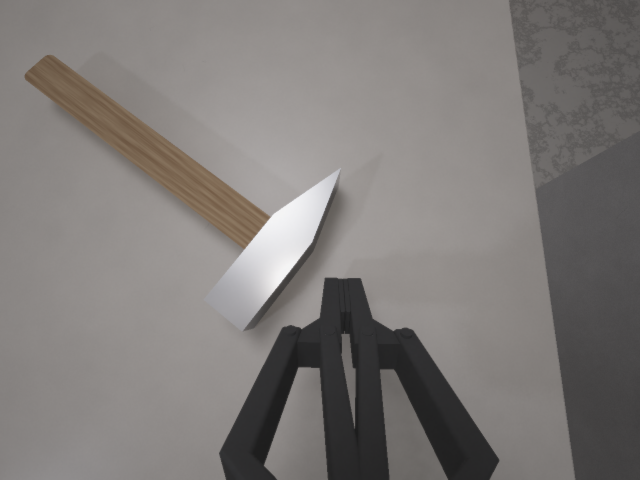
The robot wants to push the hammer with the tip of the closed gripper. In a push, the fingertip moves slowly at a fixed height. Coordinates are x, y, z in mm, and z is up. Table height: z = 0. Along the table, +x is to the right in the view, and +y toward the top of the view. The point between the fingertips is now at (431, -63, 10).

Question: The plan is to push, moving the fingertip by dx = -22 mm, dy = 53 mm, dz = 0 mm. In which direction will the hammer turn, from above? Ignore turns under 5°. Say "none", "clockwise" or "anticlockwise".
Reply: anticlockwise

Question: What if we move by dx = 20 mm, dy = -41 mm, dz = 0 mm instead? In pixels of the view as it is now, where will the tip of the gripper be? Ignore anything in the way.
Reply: (385, 374)

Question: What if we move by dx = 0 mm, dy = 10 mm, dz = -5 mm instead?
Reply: (341, 271)
